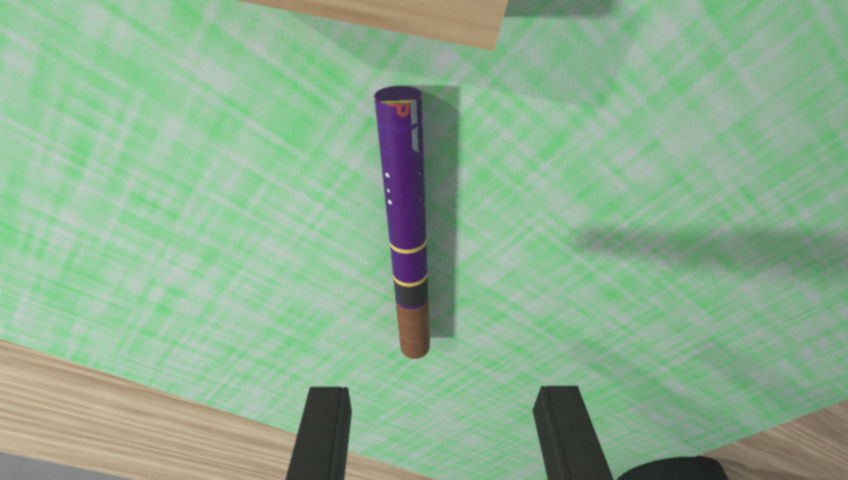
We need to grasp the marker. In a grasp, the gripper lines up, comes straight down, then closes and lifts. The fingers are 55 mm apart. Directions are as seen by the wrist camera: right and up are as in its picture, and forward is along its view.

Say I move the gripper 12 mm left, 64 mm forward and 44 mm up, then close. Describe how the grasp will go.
It's held firmly, and lifts cleanly.

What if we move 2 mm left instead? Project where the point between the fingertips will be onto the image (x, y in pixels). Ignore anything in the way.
(438, 398)

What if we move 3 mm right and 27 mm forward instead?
(447, 371)

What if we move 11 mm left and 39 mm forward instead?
(409, 361)

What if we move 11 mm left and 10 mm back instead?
(406, 412)

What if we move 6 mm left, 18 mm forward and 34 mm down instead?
(424, 479)

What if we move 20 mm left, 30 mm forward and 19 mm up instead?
(386, 315)

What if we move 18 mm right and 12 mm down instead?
(505, 438)
